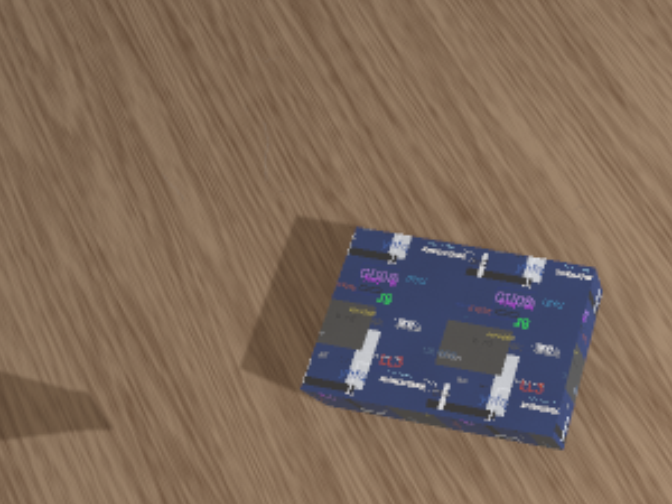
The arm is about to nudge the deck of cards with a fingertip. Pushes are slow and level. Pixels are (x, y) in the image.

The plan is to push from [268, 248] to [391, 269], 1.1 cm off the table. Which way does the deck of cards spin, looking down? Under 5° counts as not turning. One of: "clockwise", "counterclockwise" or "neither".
clockwise
